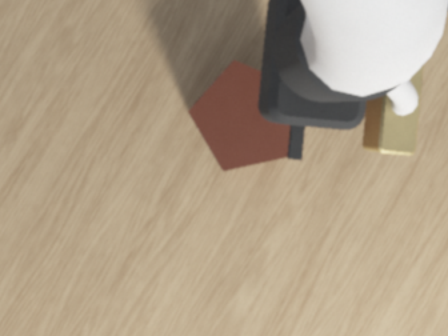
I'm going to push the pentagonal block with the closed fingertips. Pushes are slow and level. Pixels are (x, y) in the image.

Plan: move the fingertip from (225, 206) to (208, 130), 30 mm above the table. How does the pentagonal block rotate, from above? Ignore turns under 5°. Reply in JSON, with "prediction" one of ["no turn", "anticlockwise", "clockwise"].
{"prediction": "clockwise"}
